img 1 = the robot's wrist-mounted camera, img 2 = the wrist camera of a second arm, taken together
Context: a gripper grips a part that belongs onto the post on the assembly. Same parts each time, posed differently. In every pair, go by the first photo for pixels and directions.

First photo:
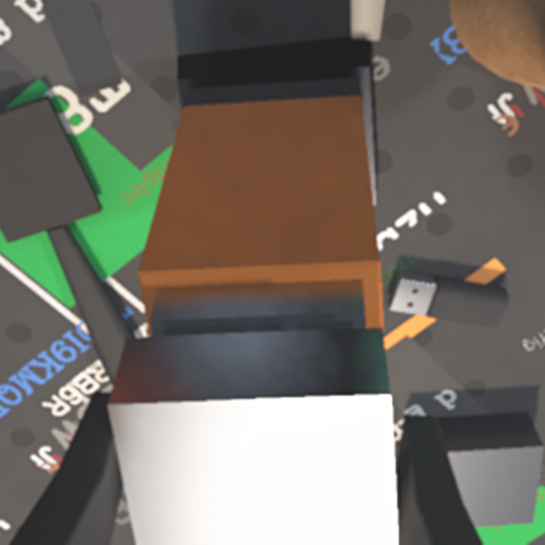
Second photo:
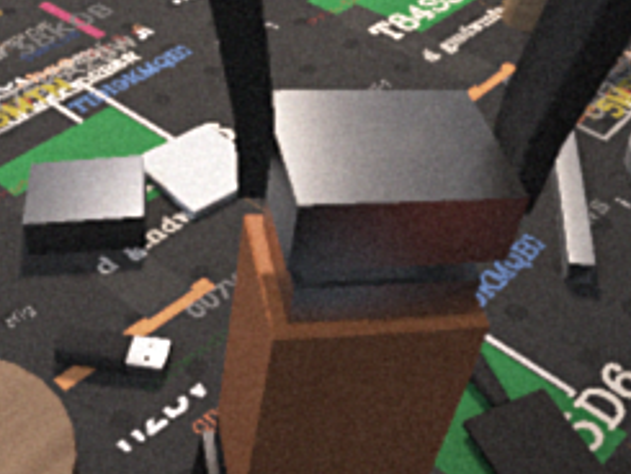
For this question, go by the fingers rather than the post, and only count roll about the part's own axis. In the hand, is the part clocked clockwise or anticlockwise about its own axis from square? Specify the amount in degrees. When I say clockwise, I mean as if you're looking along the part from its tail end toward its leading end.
8° anticlockwise
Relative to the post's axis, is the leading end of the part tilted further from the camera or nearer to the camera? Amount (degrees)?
0°
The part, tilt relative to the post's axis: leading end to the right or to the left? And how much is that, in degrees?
0°
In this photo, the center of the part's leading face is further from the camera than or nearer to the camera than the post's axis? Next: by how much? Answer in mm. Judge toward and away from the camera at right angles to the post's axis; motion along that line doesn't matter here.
0.5 mm further

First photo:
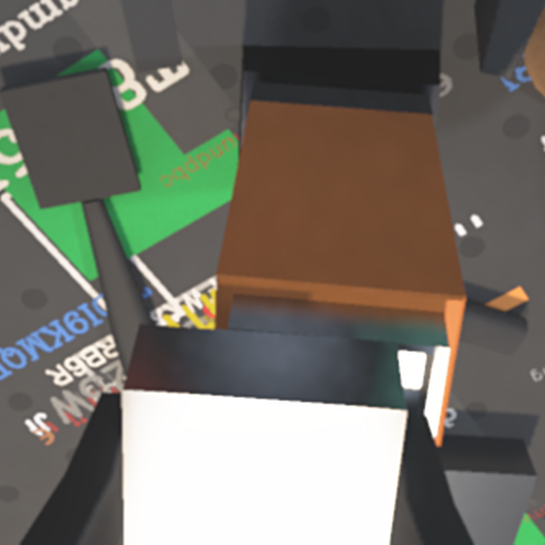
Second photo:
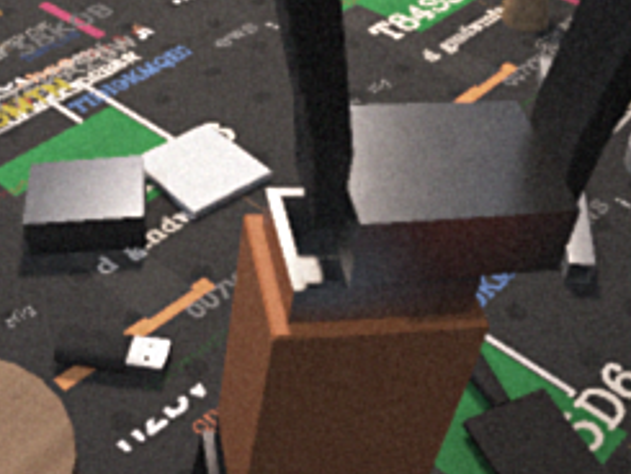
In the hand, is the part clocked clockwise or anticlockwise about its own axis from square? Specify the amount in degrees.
0°
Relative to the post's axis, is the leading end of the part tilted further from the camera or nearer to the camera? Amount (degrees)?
1° further
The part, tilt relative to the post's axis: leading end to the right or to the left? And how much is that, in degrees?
2° left
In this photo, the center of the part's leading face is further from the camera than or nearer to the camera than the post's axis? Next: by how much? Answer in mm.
0.5 mm nearer

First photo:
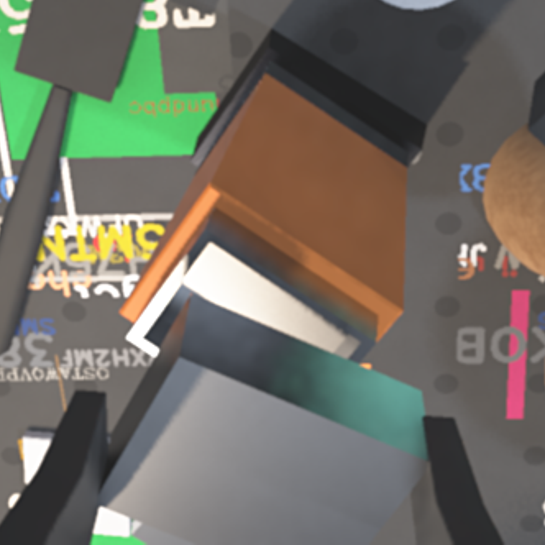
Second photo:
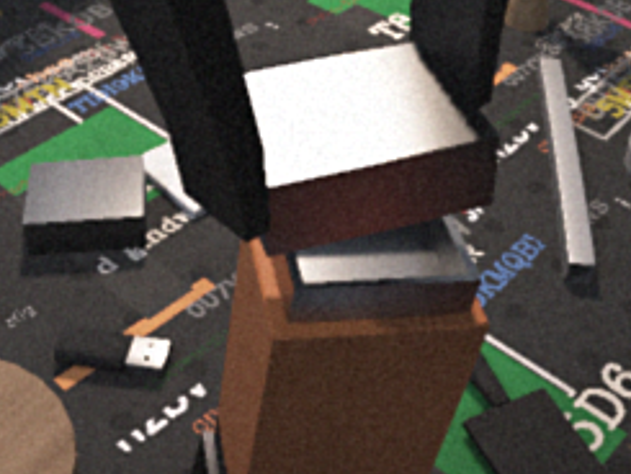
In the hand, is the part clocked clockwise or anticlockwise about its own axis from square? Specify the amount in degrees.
23° clockwise
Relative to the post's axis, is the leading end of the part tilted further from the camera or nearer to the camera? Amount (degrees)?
5° nearer
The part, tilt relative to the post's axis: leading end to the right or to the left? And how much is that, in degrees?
8° left
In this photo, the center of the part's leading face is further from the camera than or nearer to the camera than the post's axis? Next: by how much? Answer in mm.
3.2 mm further

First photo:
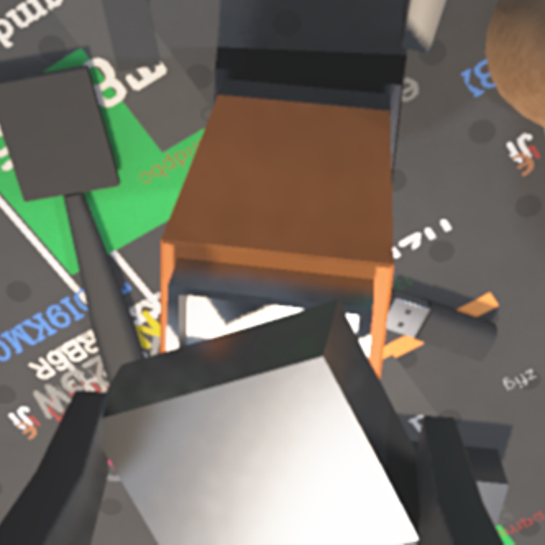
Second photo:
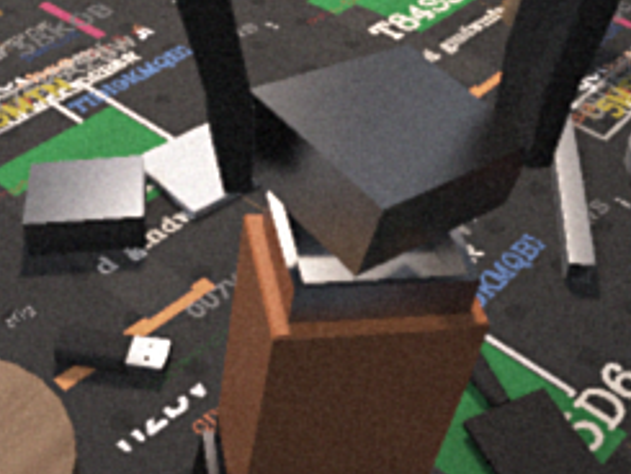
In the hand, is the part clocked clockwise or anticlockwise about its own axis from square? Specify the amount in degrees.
30° anticlockwise
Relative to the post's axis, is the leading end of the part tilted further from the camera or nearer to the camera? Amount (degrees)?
2° further
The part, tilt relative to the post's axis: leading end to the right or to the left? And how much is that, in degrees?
7° right
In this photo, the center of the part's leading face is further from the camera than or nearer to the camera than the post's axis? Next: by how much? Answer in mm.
0.4 mm nearer

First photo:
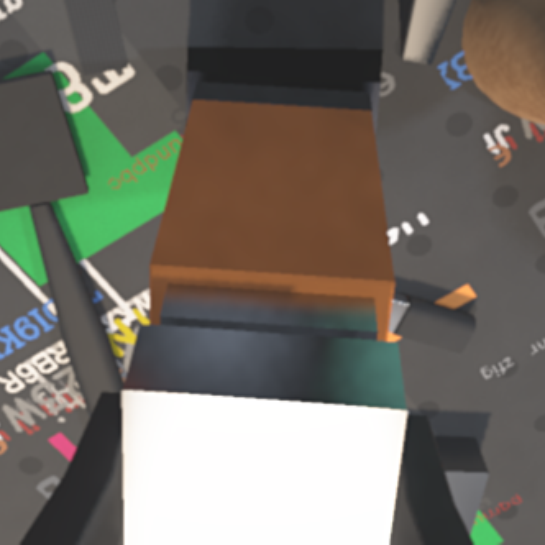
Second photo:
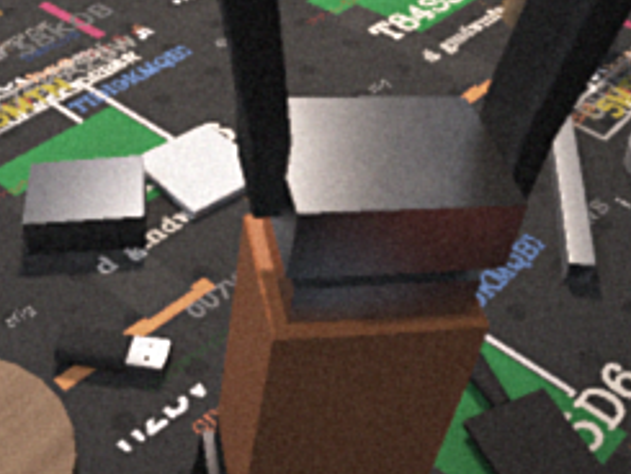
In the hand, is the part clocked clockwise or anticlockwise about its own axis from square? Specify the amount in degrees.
0°
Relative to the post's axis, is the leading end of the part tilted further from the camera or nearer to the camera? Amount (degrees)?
0°
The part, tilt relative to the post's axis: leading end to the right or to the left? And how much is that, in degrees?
0°
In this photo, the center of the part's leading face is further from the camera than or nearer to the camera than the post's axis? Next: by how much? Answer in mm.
0.0 mm
